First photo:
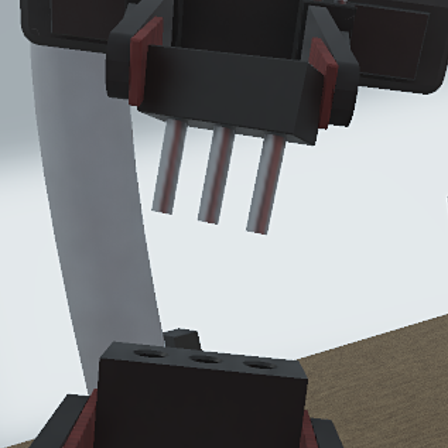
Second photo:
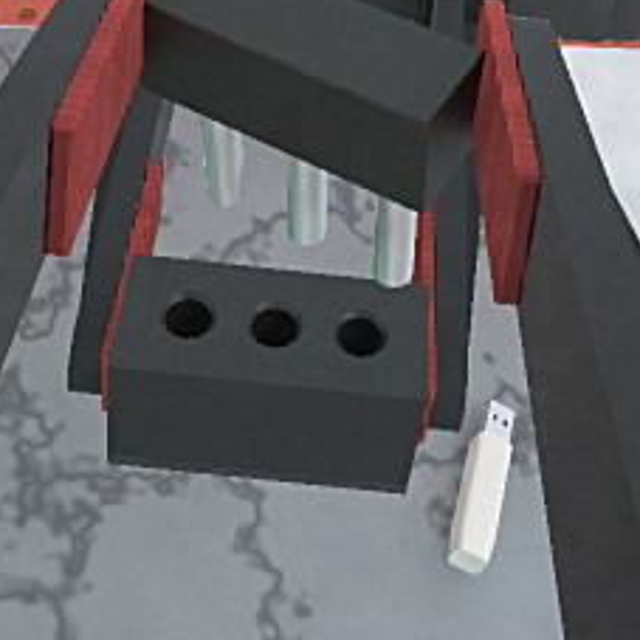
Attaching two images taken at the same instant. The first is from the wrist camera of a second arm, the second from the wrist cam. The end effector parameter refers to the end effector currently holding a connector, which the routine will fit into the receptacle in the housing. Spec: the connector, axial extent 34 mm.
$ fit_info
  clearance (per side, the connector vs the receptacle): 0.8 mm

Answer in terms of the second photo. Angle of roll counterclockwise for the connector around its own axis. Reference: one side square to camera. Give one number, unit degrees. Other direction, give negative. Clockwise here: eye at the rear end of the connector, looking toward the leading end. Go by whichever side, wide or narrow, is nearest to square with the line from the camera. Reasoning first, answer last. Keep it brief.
Across its leading end, its midline runs from (211,185) to (408,278)
Square to the camera, that would run from (191,232) to (422,229)
So it's rolled about 32° clockwise
Answer: -32
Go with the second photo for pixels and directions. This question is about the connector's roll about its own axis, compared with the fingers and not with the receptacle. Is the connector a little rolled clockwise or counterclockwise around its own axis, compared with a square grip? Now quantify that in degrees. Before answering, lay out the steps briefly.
Across its leading end, its midline runs from (211,185) to (408,278)
Square in the fingers, that would run from (192,224) to (422,236)
So it's rolled about 27° clockwise
Answer: clockwise, 27°
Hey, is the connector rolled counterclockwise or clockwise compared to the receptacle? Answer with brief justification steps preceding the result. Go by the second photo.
Across its leading end, its midline runs from (211,185) to (408,278)
Matched to the receptacle, that would run from (192,224) to (422,236)
So it's rolled about 27° clockwise
Answer: clockwise
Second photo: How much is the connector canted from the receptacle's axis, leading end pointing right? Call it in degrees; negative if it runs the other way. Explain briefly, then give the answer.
Leading end at (307,230)
30 mm back along its center line: (306,50)
If it were straight, that would be at (330,51)
The difference has a component of 24.0 px left
At about 9.14 px/mm, that's 24.0 / 9.14 = 2.6 mm
Its rear end leans asin(2.6 / 30) = 5° that way, so its leading end points right
Answer: 5
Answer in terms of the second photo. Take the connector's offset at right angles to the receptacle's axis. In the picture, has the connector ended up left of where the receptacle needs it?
No
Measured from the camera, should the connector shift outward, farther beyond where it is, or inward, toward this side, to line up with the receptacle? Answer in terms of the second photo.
Outward
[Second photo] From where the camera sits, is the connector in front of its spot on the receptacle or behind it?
in front
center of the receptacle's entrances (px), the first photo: (205,359)
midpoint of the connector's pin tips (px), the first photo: (207,222)
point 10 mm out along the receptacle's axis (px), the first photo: (210,314)
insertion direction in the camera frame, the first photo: [-0.11, 0.97, 0.21]
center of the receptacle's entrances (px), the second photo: (274,324)
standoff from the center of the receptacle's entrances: 29.0 mm
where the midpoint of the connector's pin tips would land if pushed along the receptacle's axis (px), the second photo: (289,370)
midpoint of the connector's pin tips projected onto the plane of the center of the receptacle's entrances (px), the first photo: (194,351)
